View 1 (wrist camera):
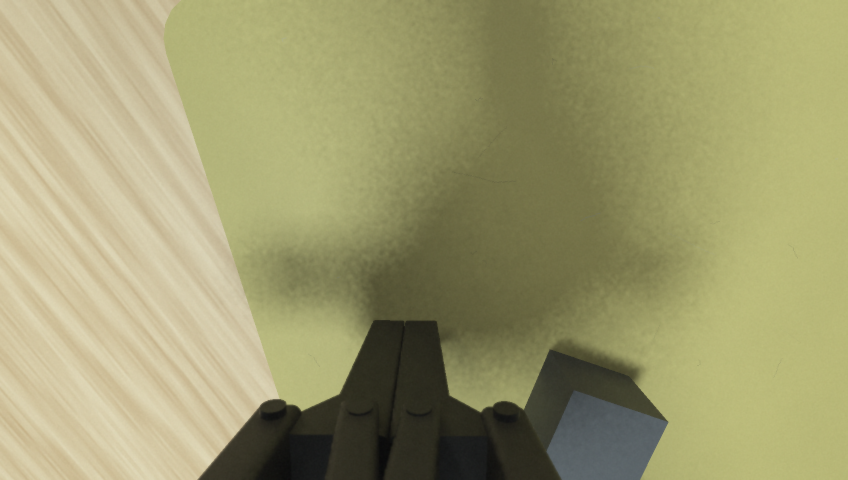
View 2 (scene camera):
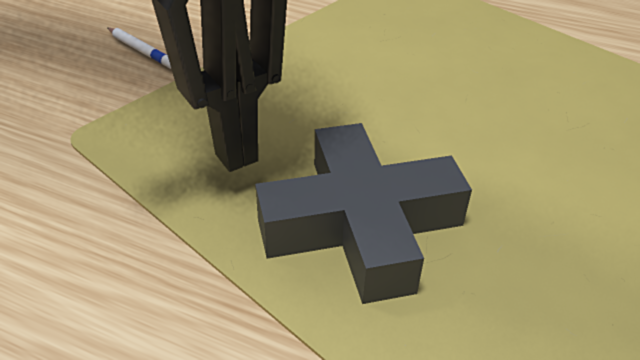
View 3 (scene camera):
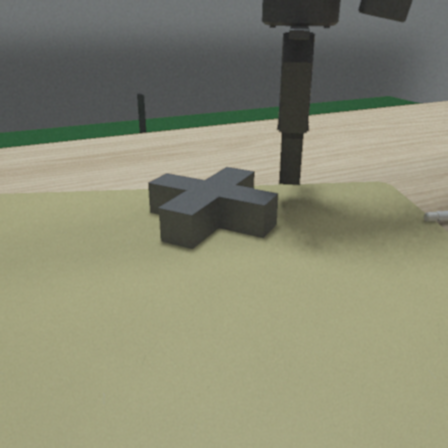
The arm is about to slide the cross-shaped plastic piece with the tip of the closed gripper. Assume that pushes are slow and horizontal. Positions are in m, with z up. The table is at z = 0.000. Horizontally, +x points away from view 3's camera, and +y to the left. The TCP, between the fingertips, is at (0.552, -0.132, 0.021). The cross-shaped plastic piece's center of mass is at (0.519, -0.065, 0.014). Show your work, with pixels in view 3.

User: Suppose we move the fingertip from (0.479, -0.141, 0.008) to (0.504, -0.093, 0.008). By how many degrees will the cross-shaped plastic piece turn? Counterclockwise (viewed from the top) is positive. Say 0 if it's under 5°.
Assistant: Center of mass: (211, 203)
Path: (312, 231) to (245, 217)
Looking along the push, its line passes 0.001 m left of the center of mass.
That leaves almost no lever to turn it.
Answer: 0
